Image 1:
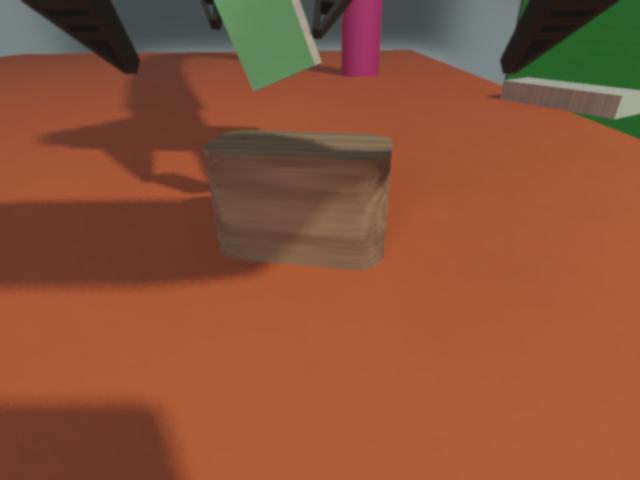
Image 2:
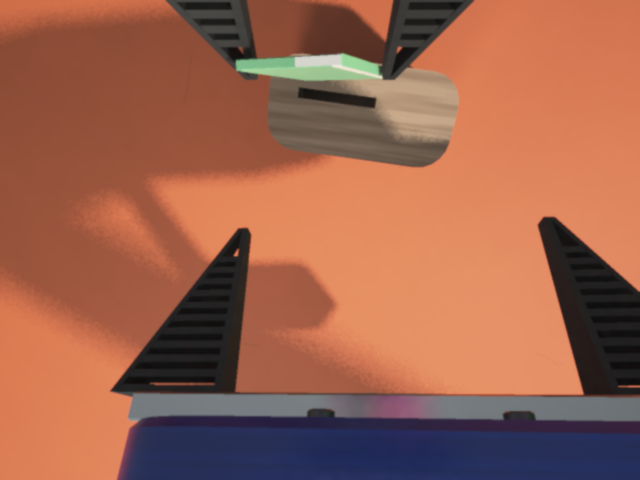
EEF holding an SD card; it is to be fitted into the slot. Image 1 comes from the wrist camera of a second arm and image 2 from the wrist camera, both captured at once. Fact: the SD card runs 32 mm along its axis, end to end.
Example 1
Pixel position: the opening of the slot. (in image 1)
(277, 139)

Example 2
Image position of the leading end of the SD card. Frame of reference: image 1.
(287, 77)

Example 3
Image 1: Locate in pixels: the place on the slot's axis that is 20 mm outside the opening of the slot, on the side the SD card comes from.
(273, 75)

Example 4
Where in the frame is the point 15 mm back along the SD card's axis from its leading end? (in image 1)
(268, 28)

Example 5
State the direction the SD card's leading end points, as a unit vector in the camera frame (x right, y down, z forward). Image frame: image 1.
[0.37, 0.83, 0.42]

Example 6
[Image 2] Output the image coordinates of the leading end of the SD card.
(347, 75)

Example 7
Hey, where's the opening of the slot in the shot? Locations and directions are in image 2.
(336, 97)

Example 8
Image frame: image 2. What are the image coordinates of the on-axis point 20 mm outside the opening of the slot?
(333, 98)

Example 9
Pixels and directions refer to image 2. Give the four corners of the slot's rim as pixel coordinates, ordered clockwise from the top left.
(298, 87), (376, 97), (374, 108), (297, 97)

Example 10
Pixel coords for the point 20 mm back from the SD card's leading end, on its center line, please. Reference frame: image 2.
(313, 68)

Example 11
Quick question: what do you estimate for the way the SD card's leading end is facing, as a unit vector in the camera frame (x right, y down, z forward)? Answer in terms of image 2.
[0.44, -0.30, 0.85]

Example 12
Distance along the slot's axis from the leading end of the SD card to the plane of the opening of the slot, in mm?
19 mm

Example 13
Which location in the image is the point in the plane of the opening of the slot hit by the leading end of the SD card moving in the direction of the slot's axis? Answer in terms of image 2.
(348, 78)

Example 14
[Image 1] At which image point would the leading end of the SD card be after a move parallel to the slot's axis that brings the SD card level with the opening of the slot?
(290, 134)

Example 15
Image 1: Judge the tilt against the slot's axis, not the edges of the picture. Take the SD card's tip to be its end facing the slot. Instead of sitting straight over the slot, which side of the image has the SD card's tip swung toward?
Right

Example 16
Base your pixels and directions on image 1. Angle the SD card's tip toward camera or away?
away

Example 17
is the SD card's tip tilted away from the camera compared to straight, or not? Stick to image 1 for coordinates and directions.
no

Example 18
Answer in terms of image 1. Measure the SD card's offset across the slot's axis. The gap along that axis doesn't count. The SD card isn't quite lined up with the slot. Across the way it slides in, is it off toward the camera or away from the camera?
away

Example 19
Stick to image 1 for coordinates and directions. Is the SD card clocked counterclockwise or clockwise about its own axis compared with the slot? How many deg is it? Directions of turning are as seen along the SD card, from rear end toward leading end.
counterclockwise, 7 deg

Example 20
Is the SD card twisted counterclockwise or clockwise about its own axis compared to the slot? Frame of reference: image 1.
counterclockwise
